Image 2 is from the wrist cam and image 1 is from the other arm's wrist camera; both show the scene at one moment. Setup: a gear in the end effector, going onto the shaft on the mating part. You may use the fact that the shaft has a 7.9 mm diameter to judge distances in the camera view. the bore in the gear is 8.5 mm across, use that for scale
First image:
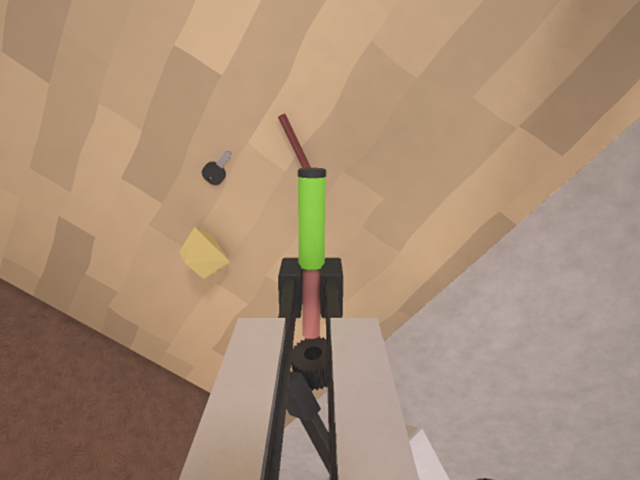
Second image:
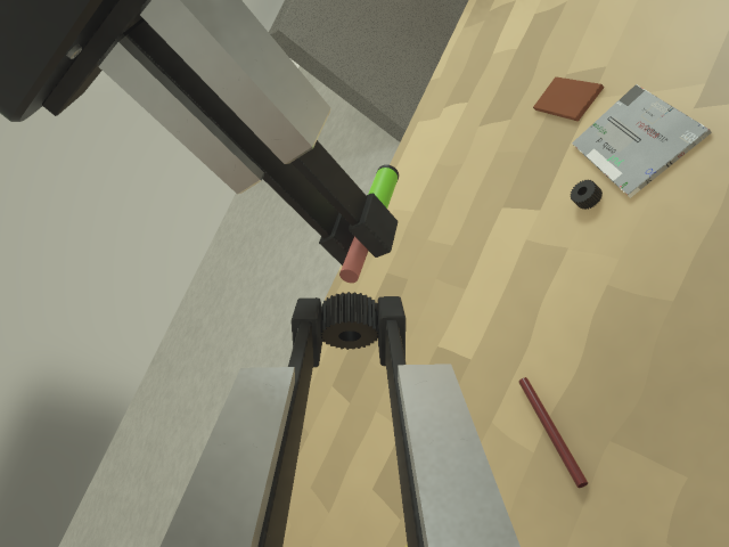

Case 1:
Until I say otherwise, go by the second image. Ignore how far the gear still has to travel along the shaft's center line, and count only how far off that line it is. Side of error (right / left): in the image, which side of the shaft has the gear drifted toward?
Right

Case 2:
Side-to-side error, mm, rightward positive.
5 mm

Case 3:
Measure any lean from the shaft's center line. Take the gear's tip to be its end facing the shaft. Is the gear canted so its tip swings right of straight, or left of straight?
Left

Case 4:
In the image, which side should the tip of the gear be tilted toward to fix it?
Right

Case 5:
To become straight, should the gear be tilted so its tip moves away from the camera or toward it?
It should be tilted so its tip moves away from the camera.

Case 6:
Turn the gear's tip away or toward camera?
away

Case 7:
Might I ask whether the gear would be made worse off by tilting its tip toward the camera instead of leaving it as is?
Yes

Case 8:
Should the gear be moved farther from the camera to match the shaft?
No

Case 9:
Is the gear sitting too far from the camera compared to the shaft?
Yes
